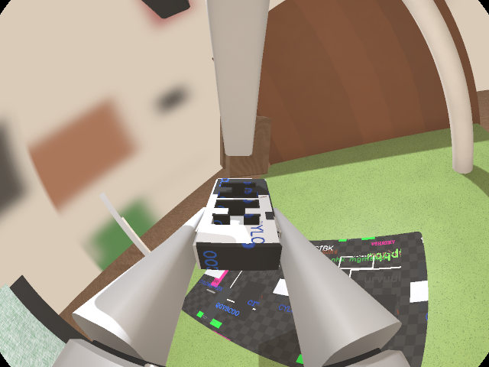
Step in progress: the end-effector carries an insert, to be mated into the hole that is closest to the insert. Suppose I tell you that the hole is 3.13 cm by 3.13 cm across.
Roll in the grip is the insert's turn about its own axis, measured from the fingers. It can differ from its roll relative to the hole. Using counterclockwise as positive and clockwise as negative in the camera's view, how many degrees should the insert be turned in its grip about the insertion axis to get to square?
-20°

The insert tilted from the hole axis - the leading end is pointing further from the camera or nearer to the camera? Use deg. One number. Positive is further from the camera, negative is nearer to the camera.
0

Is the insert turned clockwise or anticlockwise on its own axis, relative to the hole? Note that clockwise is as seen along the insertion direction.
Anticlockwise

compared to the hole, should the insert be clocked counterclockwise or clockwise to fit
clockwise

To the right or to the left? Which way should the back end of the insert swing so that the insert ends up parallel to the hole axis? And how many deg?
Left, 2°

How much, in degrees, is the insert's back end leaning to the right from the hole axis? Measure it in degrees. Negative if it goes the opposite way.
2
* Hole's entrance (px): (238, 189)
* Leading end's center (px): (242, 169)
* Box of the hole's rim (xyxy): [218, 182, 257, 197]
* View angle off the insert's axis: 71°
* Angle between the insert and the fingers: 2°
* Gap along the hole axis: 18.5 mm
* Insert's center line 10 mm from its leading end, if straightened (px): (242, 158)
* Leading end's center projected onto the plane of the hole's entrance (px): (242, 190)
